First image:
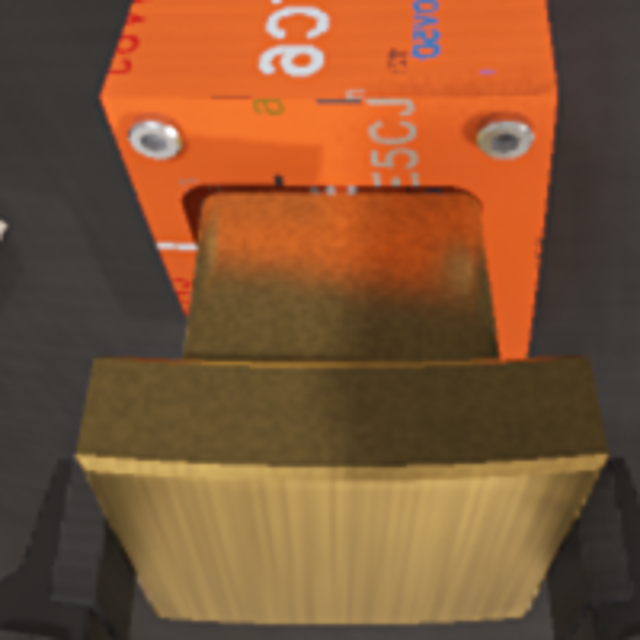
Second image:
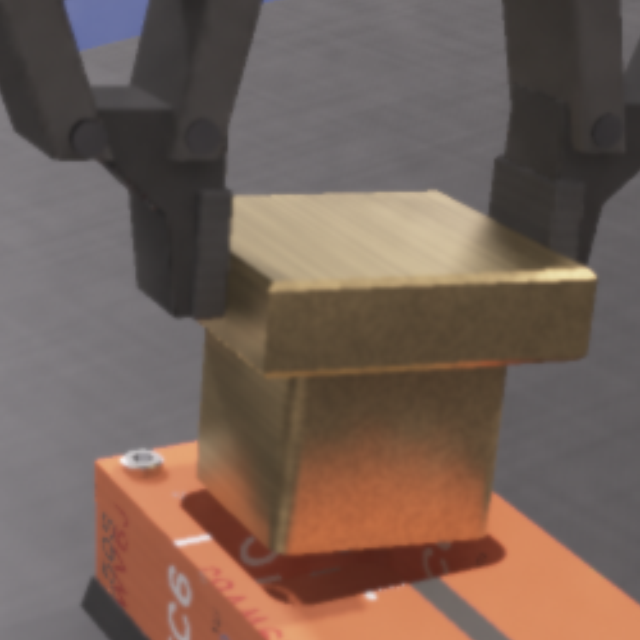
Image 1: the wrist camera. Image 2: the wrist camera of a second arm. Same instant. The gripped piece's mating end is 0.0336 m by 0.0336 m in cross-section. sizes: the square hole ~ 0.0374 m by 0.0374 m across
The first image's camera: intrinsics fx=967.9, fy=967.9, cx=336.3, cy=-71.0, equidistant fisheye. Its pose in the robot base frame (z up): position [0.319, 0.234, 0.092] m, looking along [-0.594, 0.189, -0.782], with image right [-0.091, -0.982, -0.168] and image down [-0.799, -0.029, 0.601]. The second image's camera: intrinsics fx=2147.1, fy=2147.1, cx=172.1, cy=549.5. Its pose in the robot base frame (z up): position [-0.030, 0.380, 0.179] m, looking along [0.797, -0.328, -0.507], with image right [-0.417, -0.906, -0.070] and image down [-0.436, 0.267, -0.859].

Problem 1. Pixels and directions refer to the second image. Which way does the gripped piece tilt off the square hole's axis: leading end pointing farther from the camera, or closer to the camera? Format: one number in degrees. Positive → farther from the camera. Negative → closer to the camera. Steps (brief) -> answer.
If it were straight, the gripped piece would be seen about 63° from end-on
It's seen about 69° from end-on
Its rear end leans 69 - 63 = 6° farther from the camera, so its leading end points closer to the camera
Answer: -6
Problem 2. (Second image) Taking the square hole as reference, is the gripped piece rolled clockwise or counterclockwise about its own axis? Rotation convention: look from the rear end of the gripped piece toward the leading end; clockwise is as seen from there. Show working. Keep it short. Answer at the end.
Across its leading end, its midline runs from (230, 511) to (441, 495)
Matched to the square hole, that would run from (234, 515) to (437, 491)
So it's rolled about 5° clockwise
Answer: clockwise
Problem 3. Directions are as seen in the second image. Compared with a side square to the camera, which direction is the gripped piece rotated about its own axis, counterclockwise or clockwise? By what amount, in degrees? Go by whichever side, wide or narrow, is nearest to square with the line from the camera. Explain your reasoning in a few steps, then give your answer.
Across its leading end, its midline runs from (230, 511) to (441, 495)
Square to the camera, that would run from (222, 492) to (454, 513)
So it's rolled about 26° counterclockwise
Answer: 26 deg counterclockwise
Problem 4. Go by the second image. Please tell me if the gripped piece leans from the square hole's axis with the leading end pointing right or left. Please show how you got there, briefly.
Leading end at (337, 503)
30 mm back along its center line: (356, 302)
If it were straight, that would be at (348, 309)
The difference has a component of 7.2 px right
At about 7.22 px/mm, that's 7.2 / 7.22 = 1.0 mm
Its rear end leans asin(1.0 / 30) = 2° that way, so its leading end points left
Answer: left
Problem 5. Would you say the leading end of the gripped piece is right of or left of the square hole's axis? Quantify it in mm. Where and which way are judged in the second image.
0.5 mm left
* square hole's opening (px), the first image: (339, 270)
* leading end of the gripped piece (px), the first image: (340, 279)
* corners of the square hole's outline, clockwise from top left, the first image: (173, 182), (483, 184), (477, 337), (226, 332)
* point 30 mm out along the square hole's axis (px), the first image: (319, 477)
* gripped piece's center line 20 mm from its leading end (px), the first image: (341, 411)
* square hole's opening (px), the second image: (339, 526)
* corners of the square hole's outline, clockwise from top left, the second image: (168, 495), (388, 452), (520, 559), (284, 611)
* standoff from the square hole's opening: 2.7 mm
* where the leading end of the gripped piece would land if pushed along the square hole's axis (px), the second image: (336, 520)
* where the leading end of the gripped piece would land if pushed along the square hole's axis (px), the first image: (342, 262)
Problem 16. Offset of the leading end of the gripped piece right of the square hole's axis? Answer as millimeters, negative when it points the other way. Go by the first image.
0.3
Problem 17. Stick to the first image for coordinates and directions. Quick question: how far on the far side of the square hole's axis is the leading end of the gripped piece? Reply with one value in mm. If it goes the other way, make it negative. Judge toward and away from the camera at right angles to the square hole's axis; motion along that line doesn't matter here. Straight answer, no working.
-2.1
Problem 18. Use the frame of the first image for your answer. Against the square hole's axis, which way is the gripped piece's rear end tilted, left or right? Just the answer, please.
right
